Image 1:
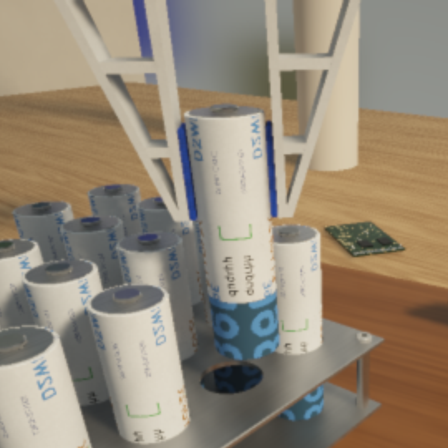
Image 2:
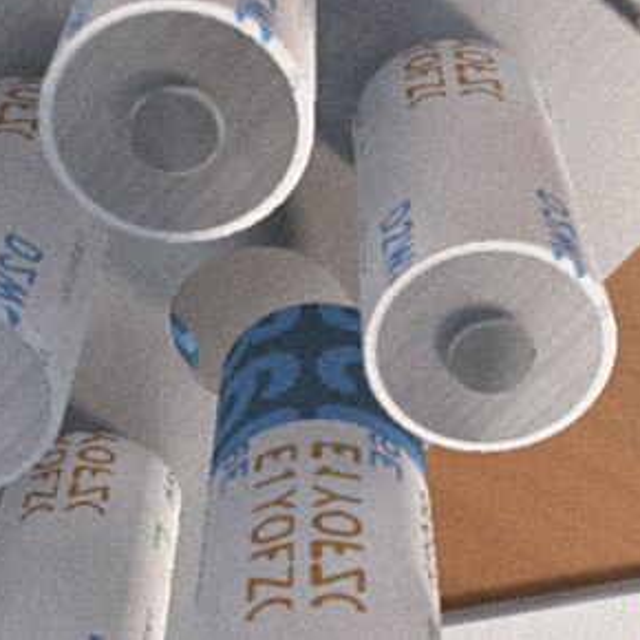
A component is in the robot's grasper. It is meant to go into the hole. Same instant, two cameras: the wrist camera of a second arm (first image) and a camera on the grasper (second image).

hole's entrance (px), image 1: [231, 376]
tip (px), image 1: [247, 344]
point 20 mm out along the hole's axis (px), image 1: [225, 323]
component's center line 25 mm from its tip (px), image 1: [240, 272]
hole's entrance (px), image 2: [262, 328]
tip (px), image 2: [319, 384]
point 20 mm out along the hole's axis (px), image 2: [254, 440]
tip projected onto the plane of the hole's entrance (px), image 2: [319, 321]
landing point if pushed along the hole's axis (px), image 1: [250, 375]
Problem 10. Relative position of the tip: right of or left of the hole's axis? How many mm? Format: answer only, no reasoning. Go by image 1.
right, 6.5 mm
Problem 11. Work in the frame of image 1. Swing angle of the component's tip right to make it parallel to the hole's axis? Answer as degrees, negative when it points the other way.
0
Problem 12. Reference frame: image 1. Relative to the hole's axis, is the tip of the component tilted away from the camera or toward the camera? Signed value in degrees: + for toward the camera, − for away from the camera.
0
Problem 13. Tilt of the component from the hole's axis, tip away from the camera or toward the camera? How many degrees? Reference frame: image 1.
0°
